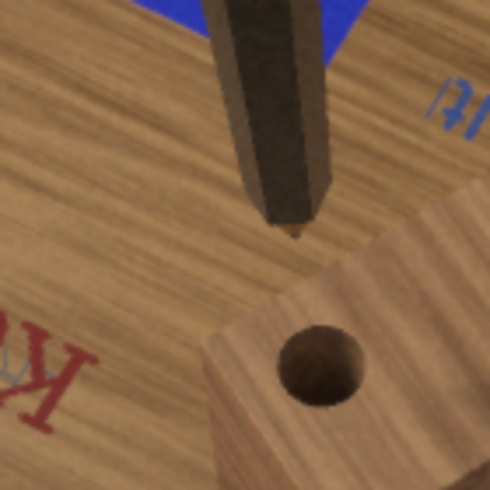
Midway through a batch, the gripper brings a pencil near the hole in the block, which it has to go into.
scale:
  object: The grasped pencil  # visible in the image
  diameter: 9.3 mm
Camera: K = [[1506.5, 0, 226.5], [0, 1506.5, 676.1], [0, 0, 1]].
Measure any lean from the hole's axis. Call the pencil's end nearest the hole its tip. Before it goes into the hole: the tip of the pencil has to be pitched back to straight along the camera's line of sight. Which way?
Toward the lens
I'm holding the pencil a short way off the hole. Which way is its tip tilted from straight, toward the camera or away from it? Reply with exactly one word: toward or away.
away
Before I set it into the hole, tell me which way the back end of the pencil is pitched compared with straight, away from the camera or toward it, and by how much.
Toward the camera by 12°
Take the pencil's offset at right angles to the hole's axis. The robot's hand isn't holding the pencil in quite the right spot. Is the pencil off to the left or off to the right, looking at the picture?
It's off to the left.
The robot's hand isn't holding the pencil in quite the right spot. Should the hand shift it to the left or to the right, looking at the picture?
It should shift it to the right.
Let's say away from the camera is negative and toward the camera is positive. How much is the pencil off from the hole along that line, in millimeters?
-3.0 mm
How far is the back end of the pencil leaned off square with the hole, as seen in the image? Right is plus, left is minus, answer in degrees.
-2°
